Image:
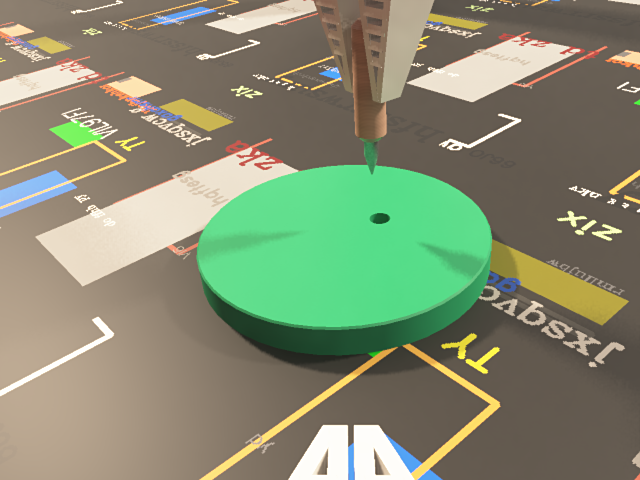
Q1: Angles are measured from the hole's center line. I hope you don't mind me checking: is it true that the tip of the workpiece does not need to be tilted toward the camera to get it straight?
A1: Yes
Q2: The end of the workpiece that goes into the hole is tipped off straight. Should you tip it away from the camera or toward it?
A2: away
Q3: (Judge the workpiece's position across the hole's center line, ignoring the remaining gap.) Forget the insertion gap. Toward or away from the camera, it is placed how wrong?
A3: Too much toward the camera
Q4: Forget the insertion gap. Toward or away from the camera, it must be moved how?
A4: Away from the camera
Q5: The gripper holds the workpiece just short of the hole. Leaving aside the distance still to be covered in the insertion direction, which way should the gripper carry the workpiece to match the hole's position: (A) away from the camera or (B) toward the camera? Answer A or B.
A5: A
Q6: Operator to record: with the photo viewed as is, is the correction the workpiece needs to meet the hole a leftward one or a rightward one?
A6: Rightward
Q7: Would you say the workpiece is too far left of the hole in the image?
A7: Yes
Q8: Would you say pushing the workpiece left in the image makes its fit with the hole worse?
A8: Yes
